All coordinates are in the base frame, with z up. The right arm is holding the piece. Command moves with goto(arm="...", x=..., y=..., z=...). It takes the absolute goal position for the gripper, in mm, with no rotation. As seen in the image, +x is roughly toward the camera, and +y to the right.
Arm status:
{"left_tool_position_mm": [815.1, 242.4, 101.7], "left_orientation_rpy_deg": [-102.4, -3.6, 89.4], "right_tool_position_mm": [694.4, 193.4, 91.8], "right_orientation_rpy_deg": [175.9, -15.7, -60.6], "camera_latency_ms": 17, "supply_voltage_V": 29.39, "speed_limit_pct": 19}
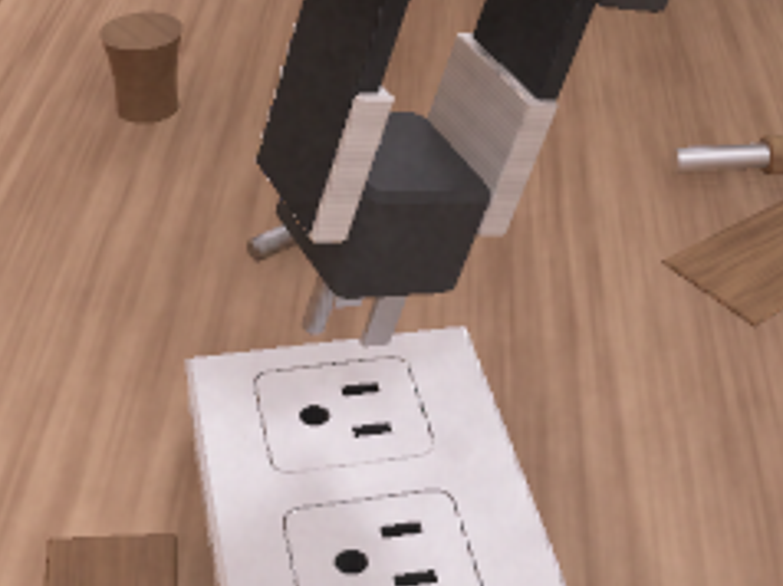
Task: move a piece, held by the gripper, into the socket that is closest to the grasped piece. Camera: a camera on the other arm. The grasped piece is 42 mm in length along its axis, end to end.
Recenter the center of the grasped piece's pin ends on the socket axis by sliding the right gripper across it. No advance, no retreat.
goto(arm="right", x=694.8, y=194.4, z=91.8)
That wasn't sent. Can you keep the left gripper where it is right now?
goto(arm="left", x=815.1, y=242.4, z=101.7)
